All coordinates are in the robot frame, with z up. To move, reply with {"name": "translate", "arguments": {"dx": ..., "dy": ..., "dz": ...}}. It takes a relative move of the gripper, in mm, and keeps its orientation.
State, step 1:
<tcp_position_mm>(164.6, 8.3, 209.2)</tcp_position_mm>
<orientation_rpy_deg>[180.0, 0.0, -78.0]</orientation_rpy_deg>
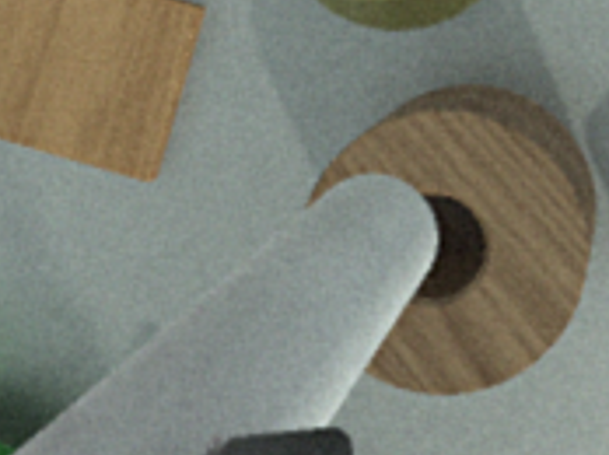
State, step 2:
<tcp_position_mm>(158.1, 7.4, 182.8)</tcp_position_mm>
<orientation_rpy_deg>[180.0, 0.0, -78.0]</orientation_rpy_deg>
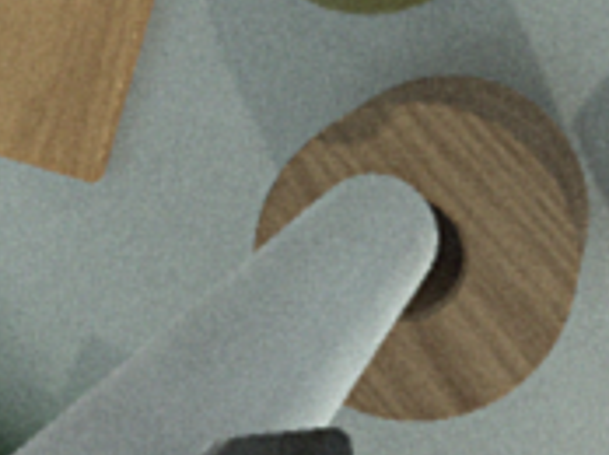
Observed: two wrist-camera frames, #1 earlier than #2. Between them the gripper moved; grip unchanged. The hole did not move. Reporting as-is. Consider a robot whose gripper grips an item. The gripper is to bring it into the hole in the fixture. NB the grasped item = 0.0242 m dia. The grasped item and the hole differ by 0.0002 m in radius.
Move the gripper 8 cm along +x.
{"name": "translate", "arguments": {"dx": 80.0, "dy": 0.0, "dz": 0.0}}

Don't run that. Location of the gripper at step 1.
(164.6, 8.3, 209.2)
